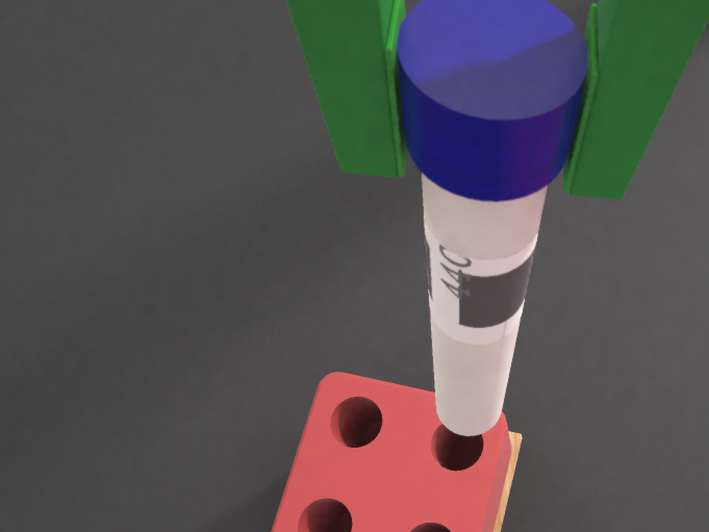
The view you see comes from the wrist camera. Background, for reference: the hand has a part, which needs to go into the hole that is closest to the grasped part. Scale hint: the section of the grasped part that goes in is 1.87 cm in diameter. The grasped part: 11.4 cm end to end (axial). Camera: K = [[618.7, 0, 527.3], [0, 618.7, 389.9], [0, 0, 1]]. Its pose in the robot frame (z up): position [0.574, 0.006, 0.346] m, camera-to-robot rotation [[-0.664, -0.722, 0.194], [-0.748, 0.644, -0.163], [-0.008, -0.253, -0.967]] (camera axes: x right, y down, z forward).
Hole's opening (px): [457, 444]
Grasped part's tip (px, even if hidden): [469, 406]
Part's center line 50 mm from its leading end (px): [475, 319]
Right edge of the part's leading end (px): [498, 407]
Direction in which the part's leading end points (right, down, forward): [-0.11, 0.39, 0.91]
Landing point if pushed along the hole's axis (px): [489, 453]
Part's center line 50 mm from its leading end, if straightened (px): [445, 351]
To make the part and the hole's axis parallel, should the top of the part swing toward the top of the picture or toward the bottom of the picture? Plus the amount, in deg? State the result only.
Down, 8°
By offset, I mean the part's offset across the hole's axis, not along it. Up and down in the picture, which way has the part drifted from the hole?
Down
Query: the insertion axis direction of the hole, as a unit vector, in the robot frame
[0.00, 0.00, -1.00]
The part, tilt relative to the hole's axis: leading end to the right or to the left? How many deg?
Left, 7°
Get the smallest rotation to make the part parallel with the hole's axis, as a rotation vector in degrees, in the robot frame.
[-11, -2, 0]
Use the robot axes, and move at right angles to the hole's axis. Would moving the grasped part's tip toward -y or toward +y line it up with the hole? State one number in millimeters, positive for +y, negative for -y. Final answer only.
7.9
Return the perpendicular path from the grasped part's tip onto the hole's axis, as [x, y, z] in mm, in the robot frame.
[12.1, 7.9, 0.0]
